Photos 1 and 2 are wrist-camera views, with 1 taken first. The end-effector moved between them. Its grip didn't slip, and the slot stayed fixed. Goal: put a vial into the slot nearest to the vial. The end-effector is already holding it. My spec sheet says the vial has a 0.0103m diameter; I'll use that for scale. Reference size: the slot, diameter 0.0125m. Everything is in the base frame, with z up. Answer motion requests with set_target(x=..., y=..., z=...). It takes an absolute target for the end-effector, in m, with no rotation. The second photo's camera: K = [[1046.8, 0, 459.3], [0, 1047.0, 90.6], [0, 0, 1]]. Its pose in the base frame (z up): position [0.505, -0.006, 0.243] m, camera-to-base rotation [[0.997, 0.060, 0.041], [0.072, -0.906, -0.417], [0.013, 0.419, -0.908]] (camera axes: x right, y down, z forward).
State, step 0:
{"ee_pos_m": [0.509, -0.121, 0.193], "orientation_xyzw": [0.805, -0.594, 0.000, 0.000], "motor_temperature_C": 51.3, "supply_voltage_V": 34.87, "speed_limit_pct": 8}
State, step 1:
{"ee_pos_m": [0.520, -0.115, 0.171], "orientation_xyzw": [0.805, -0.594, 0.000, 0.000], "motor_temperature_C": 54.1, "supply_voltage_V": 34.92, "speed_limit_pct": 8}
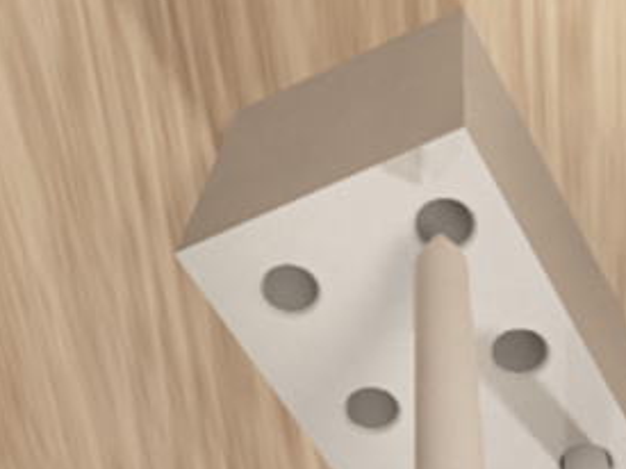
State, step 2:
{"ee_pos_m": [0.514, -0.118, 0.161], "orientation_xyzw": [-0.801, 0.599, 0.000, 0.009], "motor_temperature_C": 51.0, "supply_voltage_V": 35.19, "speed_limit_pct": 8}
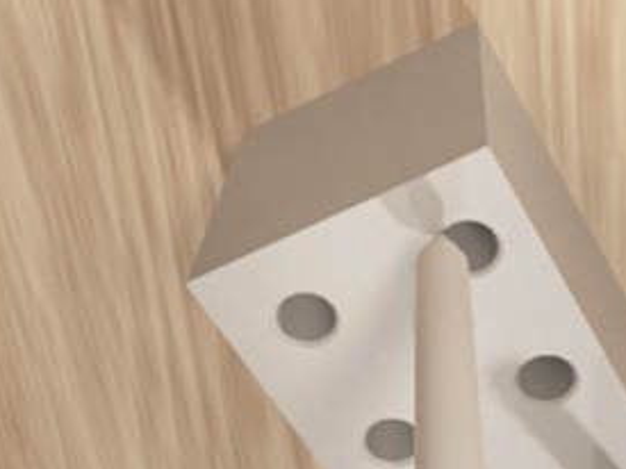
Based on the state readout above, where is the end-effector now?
[0.514, -0.118, 0.161]
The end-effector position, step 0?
[0.509, -0.121, 0.193]
